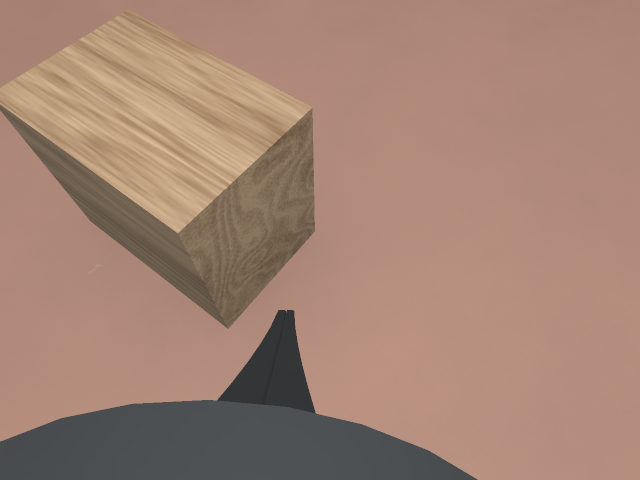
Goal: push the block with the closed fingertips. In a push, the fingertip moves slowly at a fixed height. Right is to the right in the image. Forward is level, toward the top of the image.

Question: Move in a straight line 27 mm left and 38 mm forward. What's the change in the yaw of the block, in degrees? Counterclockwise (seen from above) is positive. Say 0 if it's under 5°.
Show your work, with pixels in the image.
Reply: The push goes from (286, 328) to (207, 214).
In the image, it goes mostly up.
The center of mass is at (180, 175). Projected to the push's height, it's at (177, 168).
The push's line passes through the center of mass.
Pushing up, through the center of mass, slides it with almost no turn.
Answer: 0

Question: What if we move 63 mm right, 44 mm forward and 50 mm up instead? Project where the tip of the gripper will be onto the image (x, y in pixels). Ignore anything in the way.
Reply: (554, 73)

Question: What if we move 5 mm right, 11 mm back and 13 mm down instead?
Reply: (306, 380)

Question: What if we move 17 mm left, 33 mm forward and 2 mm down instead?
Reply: (236, 229)

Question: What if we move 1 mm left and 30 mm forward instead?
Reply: (288, 236)
